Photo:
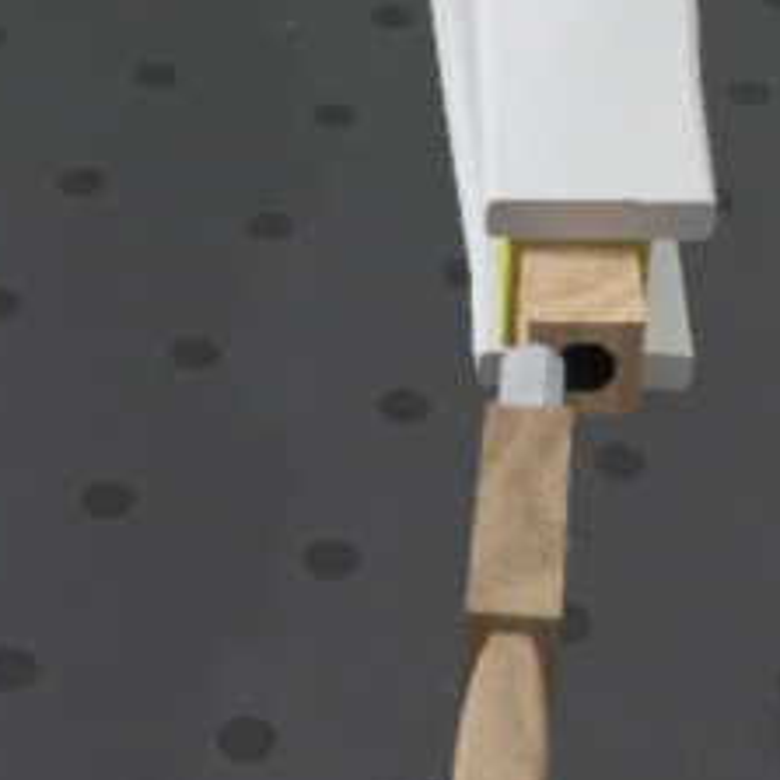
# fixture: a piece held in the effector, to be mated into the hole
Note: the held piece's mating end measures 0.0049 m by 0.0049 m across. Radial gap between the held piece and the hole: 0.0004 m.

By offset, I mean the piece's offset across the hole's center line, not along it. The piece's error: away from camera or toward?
Toward the camera.
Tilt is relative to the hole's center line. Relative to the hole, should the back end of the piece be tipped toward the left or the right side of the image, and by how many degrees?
Toward the right side, 5 degrees
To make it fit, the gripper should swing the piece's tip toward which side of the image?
Left
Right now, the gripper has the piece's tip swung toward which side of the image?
Right
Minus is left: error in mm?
-4 mm
